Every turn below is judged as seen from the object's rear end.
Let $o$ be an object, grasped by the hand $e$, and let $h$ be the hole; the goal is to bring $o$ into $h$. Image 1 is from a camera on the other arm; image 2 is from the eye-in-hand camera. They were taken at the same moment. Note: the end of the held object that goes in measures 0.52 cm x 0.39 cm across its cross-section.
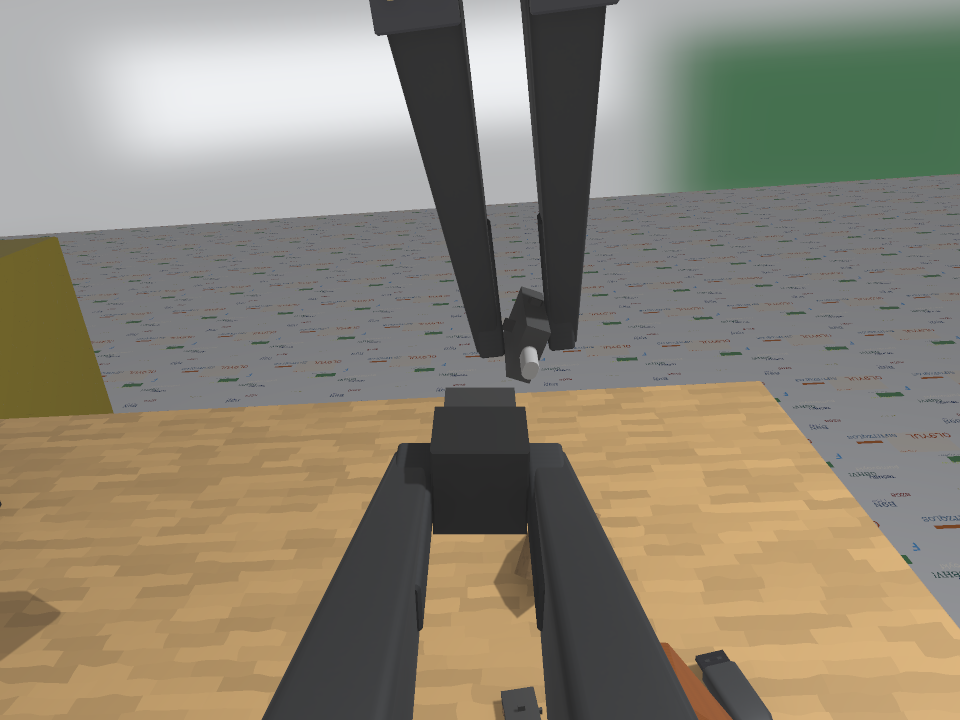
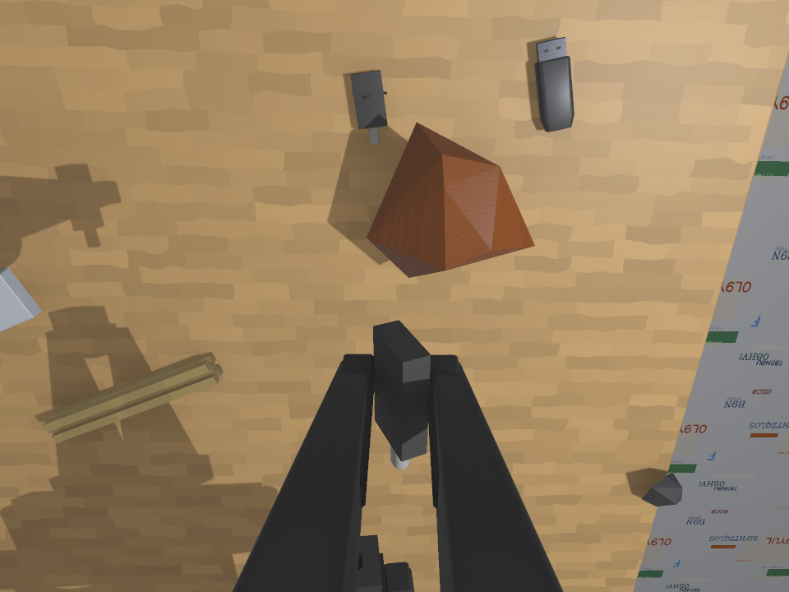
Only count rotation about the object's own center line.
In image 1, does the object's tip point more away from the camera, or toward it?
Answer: toward
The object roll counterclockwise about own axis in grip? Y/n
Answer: yes
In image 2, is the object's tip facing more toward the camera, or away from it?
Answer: away
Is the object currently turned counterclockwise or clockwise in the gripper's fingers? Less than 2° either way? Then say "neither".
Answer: counterclockwise
